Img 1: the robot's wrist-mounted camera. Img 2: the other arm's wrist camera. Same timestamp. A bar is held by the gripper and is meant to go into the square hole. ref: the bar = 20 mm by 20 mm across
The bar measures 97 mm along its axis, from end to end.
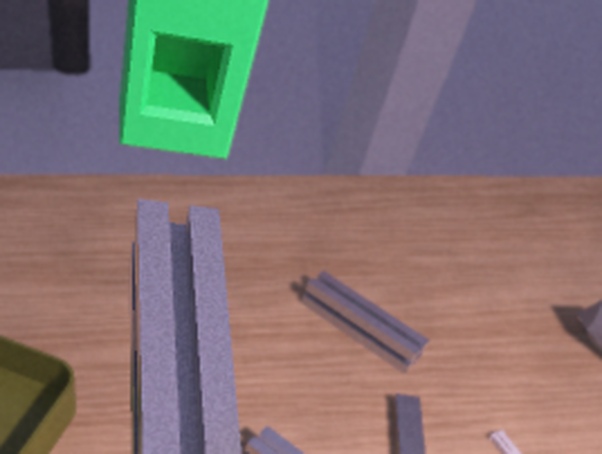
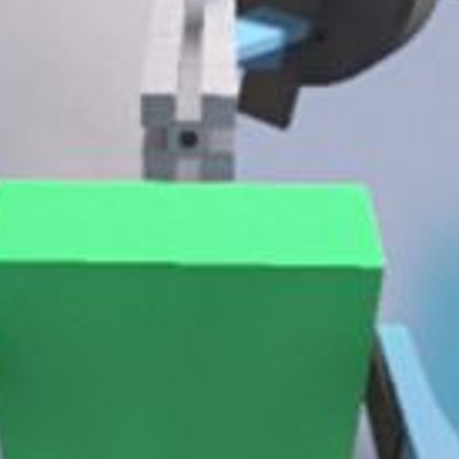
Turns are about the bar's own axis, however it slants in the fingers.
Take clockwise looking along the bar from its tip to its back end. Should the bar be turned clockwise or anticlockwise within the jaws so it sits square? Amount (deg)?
11.0° clockwise
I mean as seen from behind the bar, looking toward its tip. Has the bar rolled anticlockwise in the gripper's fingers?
no
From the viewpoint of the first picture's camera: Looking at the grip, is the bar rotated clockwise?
yes
